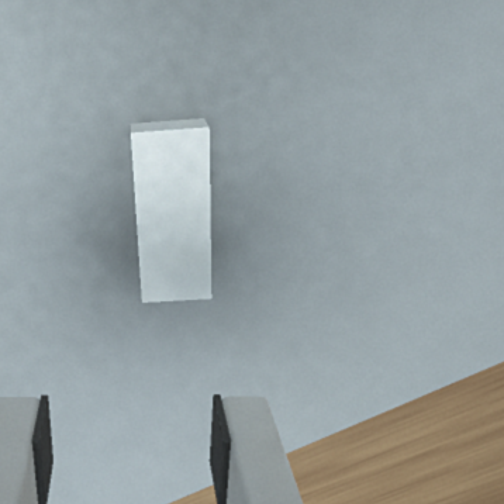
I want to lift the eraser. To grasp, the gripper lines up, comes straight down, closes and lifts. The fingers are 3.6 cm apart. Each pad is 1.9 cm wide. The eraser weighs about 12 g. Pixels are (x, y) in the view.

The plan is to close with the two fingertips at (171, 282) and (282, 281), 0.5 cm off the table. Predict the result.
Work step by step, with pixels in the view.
Way in: a finger hits the eraser at (172, 300).
Answer: A finger hits the eraser on the way in.
